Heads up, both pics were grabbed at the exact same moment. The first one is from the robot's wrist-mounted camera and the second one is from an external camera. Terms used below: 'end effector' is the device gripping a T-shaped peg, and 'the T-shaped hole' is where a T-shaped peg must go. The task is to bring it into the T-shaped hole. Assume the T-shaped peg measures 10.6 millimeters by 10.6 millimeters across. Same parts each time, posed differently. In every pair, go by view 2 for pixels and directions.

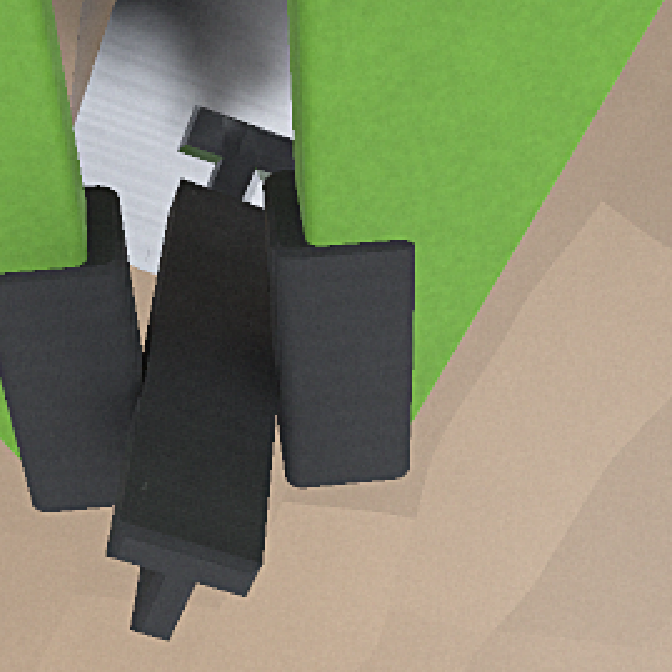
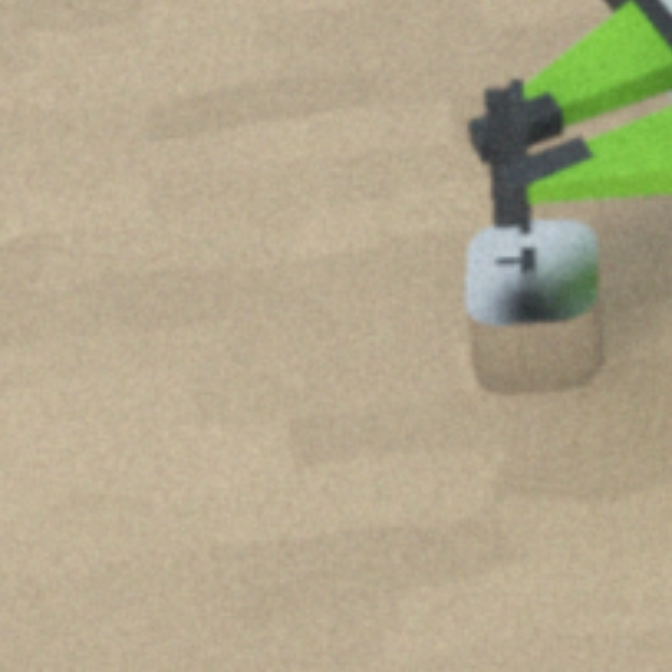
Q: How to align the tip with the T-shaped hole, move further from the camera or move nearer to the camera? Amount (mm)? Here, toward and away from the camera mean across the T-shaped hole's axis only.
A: Nearer, 1 mm
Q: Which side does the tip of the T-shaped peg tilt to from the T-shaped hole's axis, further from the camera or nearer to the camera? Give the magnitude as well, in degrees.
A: Nearer, 5 degrees
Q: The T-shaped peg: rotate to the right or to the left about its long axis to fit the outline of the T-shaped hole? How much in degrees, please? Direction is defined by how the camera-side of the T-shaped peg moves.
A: Left, 1 degree
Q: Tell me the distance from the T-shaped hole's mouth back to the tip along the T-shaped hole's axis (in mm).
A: 11 mm

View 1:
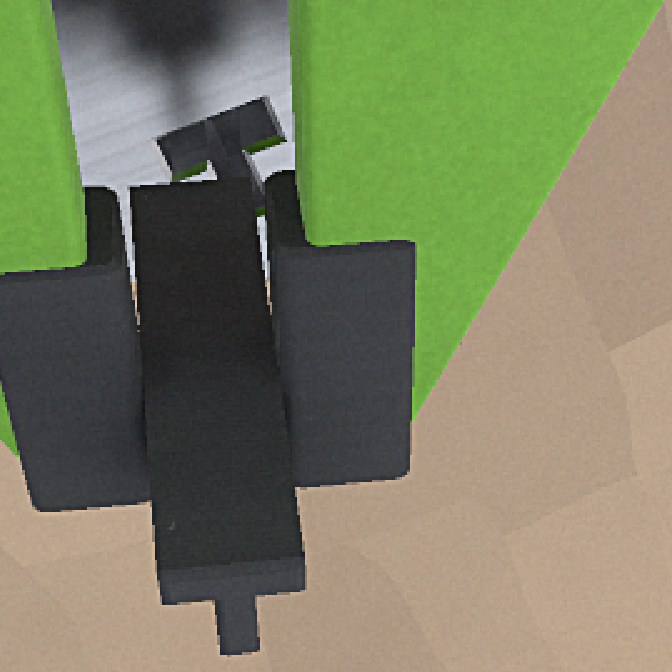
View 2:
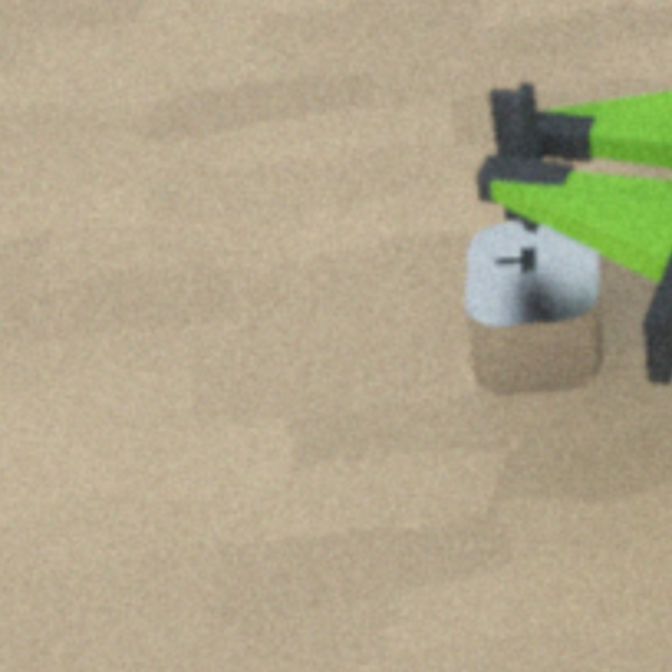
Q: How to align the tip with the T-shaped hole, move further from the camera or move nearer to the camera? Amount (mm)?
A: Nearer, 3 mm
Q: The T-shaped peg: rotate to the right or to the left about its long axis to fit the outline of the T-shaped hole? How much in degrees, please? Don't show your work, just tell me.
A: Right, 18 degrees
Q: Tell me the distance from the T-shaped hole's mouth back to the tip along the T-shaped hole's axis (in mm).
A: 11 mm

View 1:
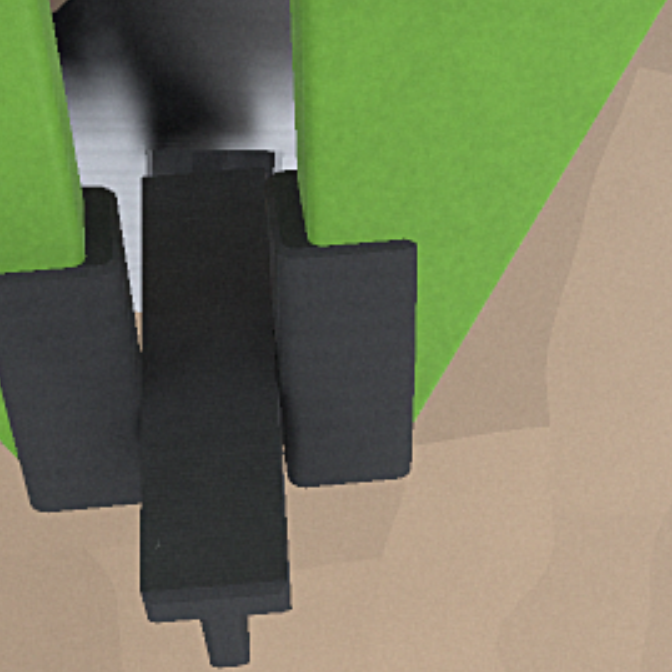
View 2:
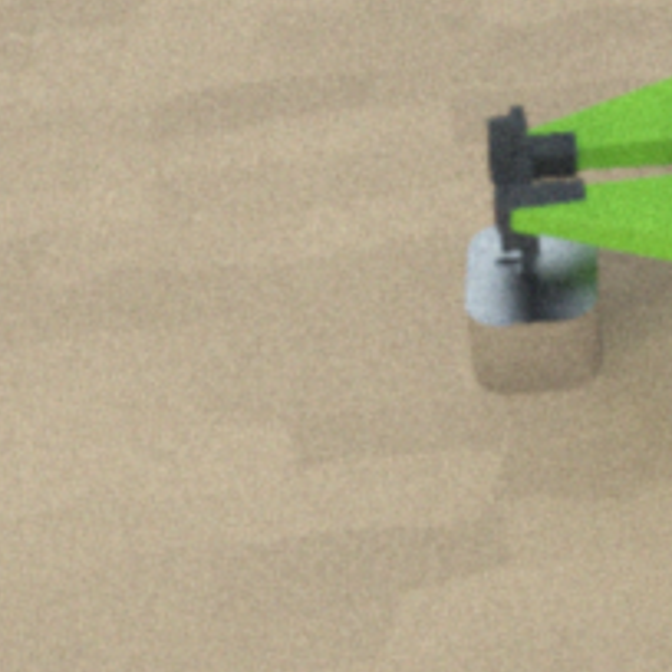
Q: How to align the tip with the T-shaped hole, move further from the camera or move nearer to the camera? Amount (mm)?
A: 0 mm
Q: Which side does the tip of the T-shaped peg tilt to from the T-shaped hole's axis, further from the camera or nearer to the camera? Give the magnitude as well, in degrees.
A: Nearer, 3 degrees
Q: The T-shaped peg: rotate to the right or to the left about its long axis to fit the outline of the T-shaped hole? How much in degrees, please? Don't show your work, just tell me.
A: Left, 9 degrees
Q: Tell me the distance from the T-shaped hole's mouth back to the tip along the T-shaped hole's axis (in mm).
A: 3 mm

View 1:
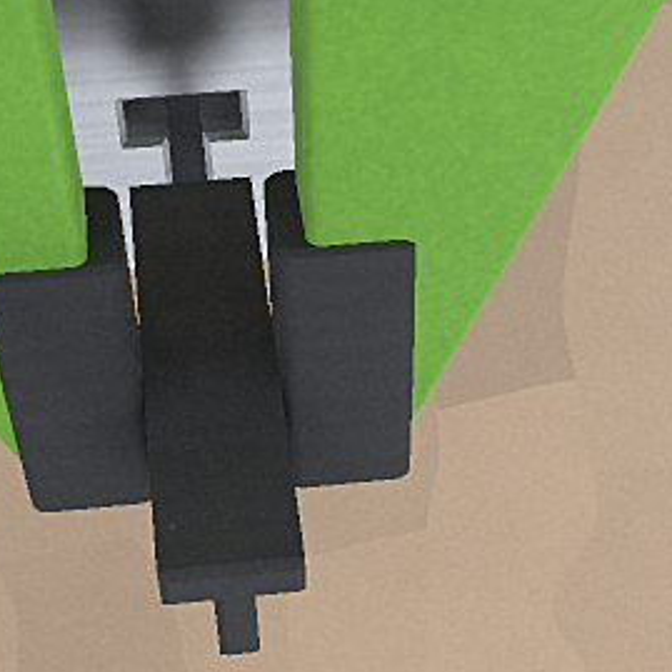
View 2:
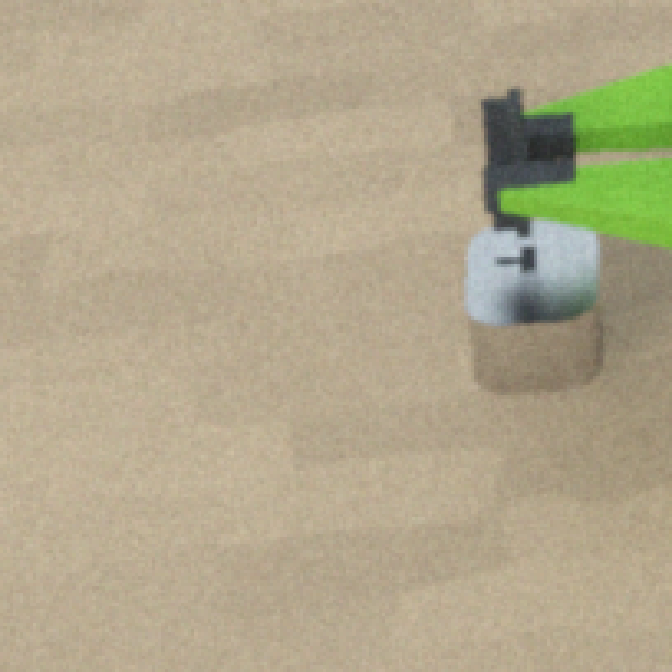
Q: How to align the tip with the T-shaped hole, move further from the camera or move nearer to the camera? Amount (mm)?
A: 0 mm
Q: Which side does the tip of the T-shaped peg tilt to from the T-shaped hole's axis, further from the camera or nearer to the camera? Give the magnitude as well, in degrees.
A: 0 degrees
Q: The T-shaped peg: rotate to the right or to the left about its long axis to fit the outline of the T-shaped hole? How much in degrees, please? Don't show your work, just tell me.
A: 0 degrees
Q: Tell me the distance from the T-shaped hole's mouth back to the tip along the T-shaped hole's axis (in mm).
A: 11 mm

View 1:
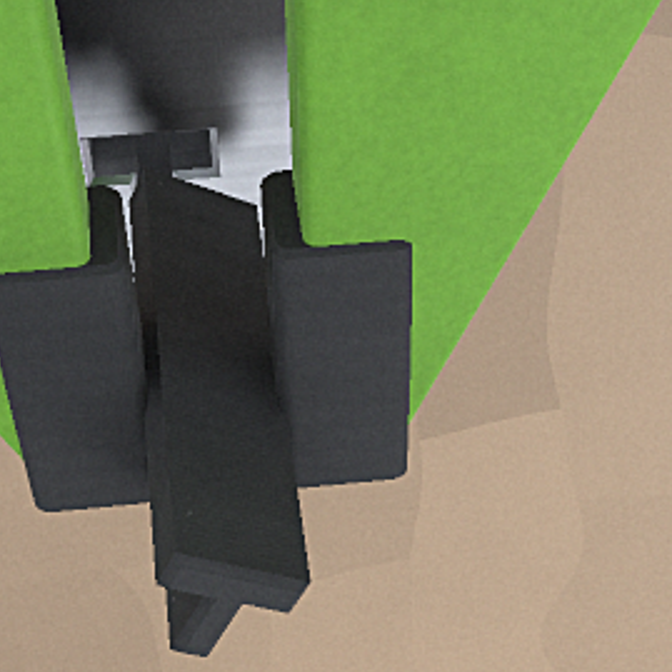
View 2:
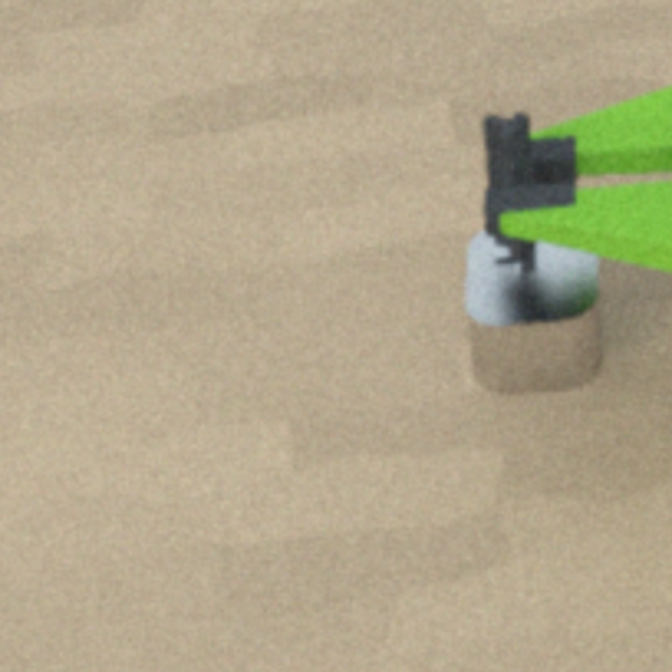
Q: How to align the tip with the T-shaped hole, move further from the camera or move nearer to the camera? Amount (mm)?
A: Further, 2 mm
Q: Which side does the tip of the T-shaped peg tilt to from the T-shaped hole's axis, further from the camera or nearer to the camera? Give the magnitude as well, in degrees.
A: 0 degrees
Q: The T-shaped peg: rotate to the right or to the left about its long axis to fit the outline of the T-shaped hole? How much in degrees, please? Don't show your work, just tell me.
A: Right, 27 degrees
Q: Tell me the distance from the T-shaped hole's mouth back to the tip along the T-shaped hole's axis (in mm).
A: 6 mm
